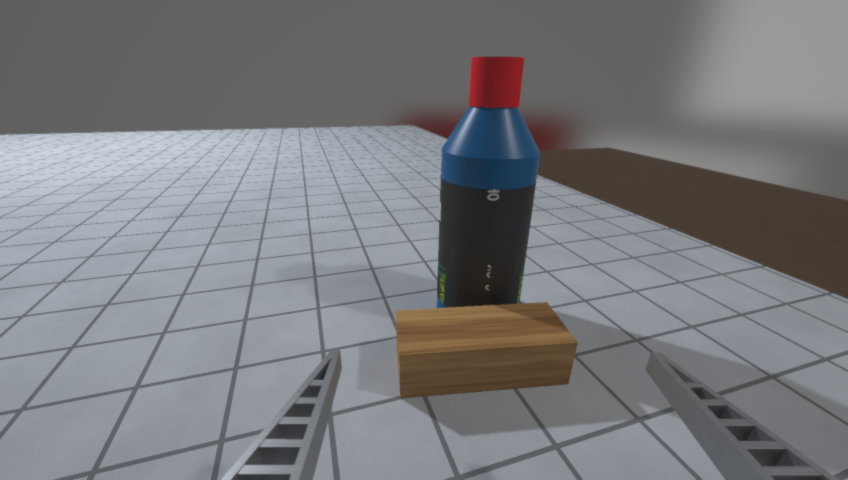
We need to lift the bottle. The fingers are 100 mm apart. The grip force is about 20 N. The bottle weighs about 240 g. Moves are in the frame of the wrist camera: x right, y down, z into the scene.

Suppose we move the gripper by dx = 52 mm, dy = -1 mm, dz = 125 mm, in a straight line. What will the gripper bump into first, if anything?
The block

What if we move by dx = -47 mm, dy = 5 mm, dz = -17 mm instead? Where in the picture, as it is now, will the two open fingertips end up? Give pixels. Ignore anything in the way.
[157, 398] and [517, 400]

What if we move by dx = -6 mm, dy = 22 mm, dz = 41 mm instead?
[348, 378] and [578, 379]
